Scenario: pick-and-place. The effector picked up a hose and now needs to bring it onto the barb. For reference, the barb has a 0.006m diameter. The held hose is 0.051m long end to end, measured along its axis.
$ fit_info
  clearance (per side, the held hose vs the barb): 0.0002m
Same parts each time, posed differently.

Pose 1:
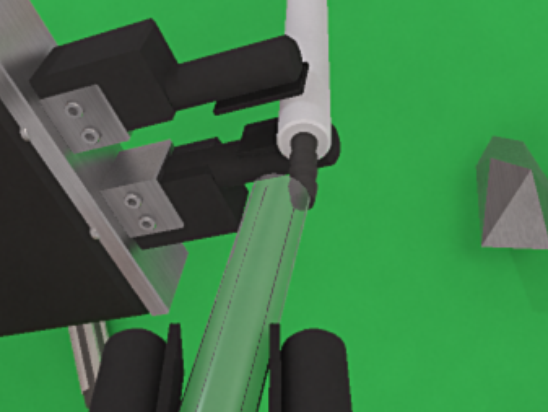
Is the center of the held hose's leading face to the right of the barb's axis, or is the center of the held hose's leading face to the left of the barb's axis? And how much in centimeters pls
left, 0.42 cm

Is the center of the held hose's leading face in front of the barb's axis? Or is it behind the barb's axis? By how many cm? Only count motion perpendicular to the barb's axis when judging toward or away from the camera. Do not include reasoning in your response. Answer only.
in front, 0.39 cm

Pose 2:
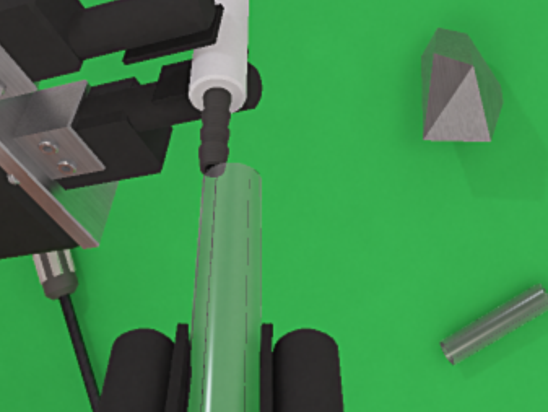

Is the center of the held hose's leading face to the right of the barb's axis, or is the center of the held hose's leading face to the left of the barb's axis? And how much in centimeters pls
right, 0.38 cm

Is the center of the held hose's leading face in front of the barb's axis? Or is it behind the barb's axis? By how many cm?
behind, 0.29 cm

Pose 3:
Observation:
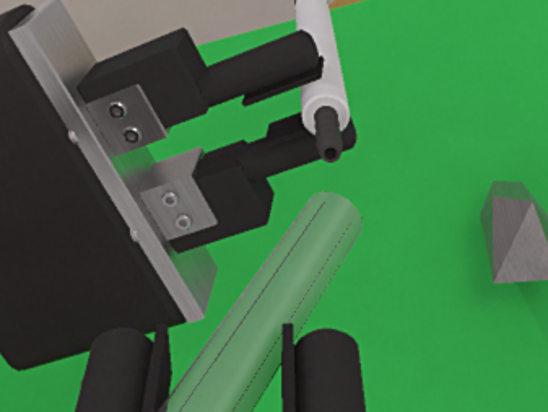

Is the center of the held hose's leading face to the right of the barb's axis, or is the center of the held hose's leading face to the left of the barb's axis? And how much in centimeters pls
left, 0.06 cm

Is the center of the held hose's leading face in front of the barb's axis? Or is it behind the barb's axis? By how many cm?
in front, 0.14 cm

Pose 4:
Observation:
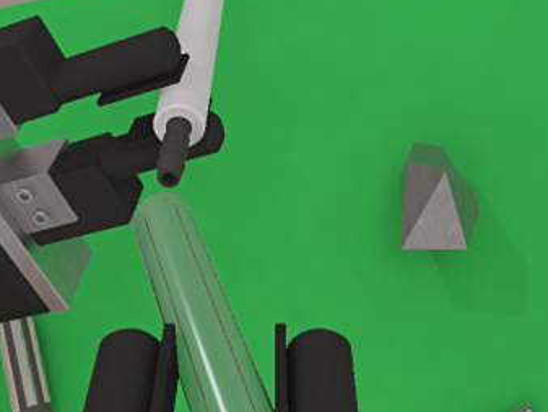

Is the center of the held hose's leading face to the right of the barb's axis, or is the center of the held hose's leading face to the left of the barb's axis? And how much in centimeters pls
left, 0.01 cm

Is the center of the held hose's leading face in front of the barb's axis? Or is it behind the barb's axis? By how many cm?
behind, 0.01 cm

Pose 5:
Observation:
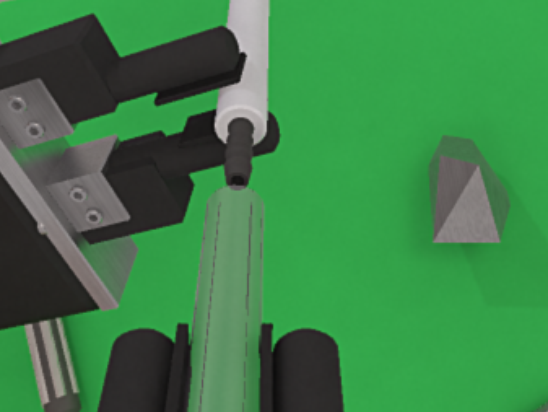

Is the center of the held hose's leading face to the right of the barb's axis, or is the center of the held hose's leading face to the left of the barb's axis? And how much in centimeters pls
0.00 cm

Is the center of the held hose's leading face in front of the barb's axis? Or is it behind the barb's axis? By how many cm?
0.00 cm

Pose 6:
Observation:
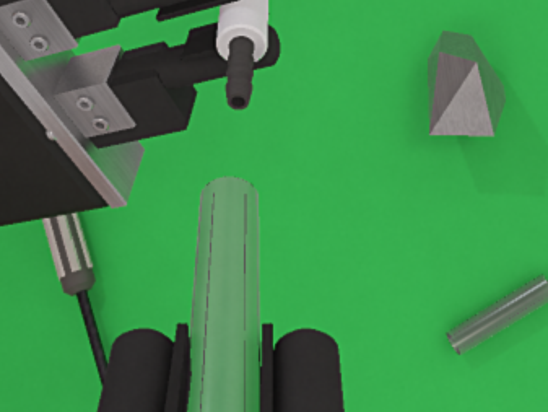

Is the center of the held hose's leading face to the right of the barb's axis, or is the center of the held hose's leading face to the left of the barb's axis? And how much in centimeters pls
left, 0.05 cm

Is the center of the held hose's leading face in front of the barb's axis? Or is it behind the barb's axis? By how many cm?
behind, 0.59 cm

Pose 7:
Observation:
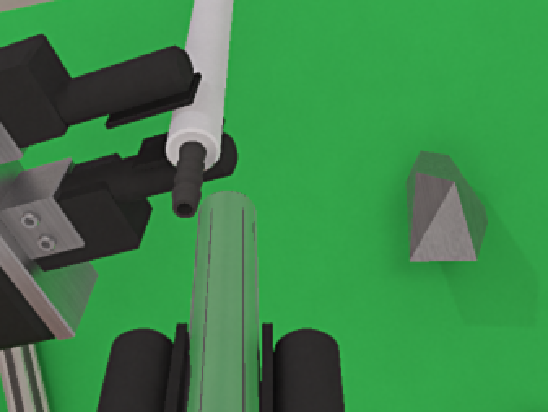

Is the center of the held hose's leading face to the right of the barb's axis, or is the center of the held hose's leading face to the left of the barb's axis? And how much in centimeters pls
right, 0.83 cm

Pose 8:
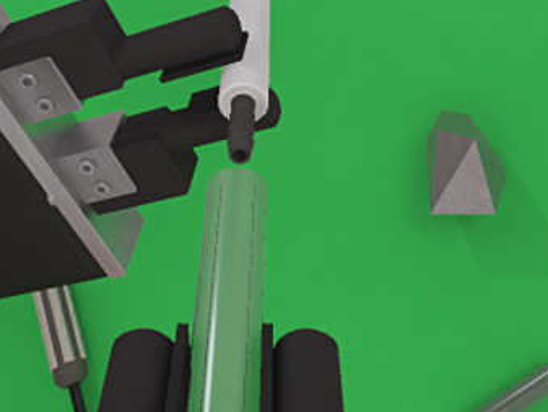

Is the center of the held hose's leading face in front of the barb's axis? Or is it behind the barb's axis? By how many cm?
in front, 0.58 cm
